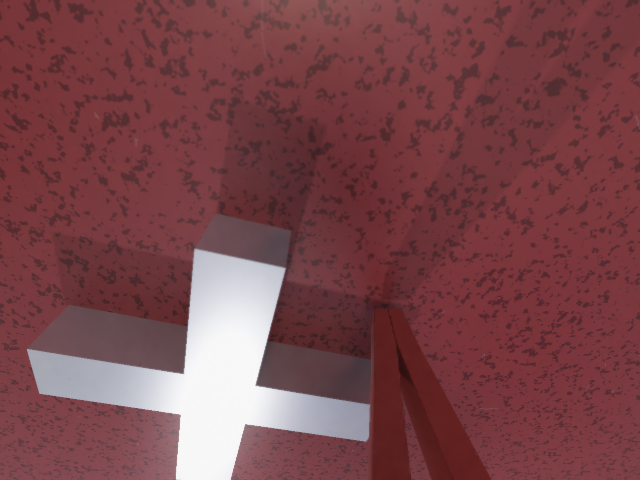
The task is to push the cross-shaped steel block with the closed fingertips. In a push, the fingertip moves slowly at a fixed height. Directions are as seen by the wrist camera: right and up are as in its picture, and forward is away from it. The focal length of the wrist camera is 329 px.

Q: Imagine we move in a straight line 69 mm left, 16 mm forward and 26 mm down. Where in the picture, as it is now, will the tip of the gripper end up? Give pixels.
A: [219, 371]

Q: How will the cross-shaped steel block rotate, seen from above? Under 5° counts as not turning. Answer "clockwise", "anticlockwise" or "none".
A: none
